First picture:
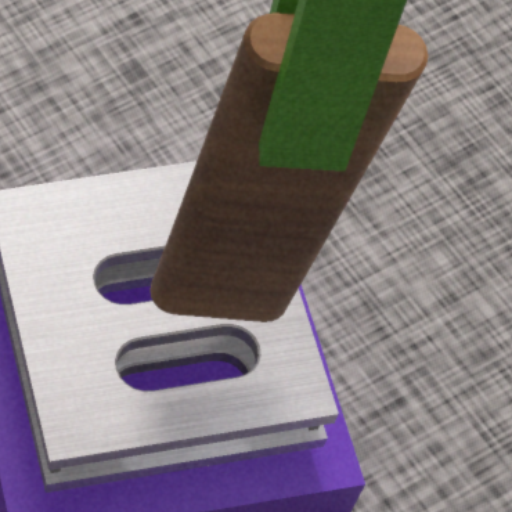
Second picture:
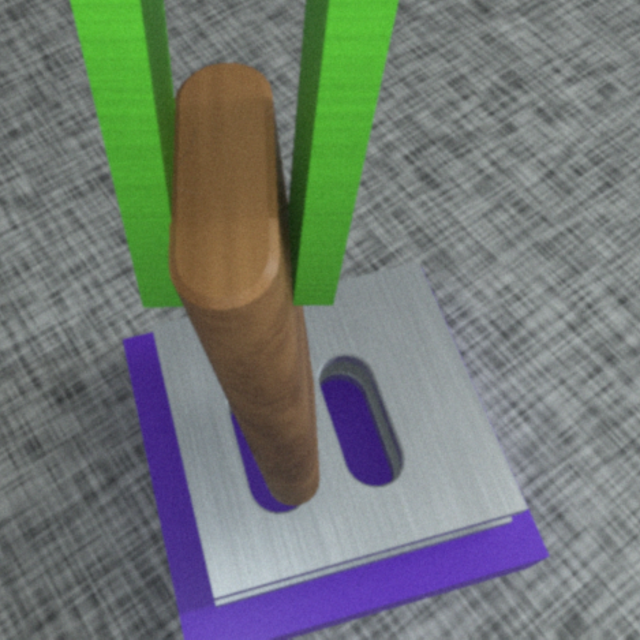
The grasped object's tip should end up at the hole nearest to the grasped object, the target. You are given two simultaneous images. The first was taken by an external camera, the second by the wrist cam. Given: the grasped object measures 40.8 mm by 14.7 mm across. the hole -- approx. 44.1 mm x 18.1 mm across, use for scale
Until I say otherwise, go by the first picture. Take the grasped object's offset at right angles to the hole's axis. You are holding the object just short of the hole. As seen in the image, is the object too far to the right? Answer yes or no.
Yes
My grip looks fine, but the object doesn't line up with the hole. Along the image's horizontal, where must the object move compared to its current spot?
To the left of it.
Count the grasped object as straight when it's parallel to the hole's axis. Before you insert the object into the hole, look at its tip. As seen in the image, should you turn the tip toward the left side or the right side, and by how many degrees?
The right side, 4.2 degrees
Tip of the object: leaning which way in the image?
Left
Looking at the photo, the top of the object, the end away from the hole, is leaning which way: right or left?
right
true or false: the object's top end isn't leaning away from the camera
true
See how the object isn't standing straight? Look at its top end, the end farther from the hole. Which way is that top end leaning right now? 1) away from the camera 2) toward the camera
2
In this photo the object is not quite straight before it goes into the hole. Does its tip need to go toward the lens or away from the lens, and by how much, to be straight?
Toward the lens, 6.4°
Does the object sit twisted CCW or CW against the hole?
It sits twisted 14.2° CW.
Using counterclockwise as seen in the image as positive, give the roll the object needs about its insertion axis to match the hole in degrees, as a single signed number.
14.2
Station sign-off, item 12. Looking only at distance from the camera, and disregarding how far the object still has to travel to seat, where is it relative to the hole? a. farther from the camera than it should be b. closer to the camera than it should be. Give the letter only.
a
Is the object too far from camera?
Yes
